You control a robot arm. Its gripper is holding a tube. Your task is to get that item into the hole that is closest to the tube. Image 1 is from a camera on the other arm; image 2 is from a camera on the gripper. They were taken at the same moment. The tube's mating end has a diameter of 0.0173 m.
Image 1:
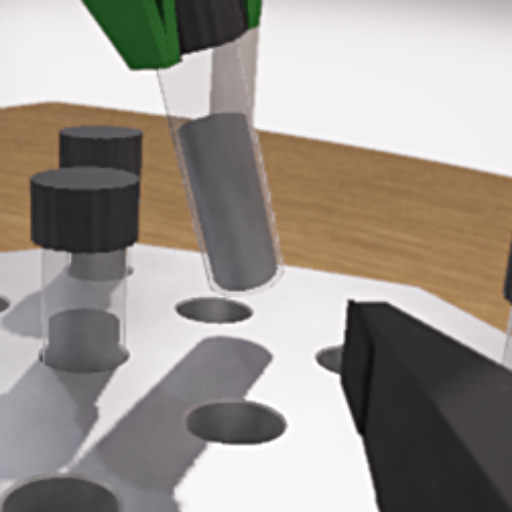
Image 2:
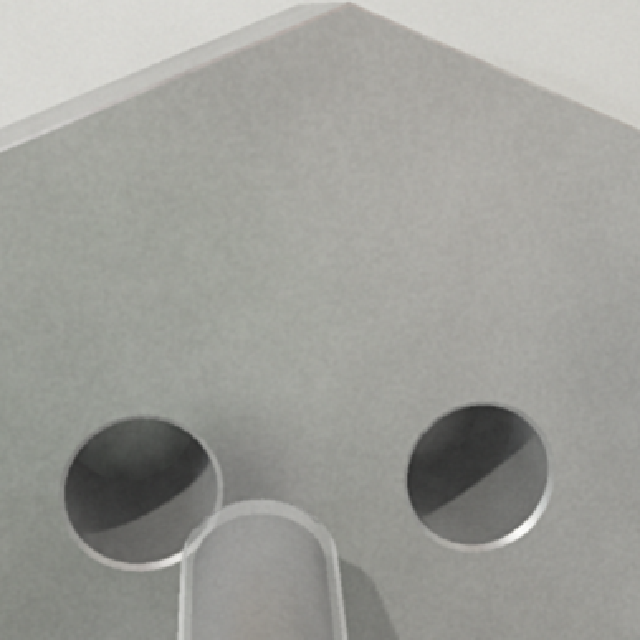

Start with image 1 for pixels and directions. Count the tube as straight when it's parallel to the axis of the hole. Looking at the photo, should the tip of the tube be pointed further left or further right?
It should be pointed further left.
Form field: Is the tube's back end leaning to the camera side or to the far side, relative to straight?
The back end leans 8° to the camera side.
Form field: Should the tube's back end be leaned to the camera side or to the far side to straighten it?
The back end should be leaned 8° to the far side.
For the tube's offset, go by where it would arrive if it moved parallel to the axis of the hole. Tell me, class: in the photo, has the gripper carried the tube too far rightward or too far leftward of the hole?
It has carried it too far rightward.
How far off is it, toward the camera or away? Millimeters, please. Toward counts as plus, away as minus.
+10.8 mm
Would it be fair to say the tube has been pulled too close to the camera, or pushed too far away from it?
pulled
